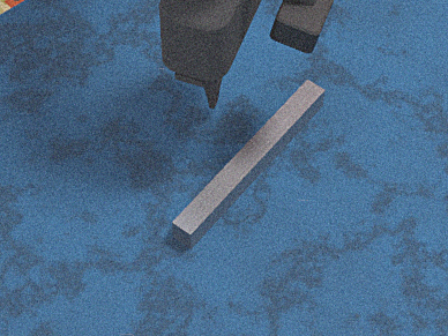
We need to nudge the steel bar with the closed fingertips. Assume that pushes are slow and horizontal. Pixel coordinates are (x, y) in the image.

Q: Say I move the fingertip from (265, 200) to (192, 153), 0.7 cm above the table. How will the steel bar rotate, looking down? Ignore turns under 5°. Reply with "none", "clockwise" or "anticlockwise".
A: clockwise

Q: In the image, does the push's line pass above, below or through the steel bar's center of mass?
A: Below it

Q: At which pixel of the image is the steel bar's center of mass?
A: (251, 161)
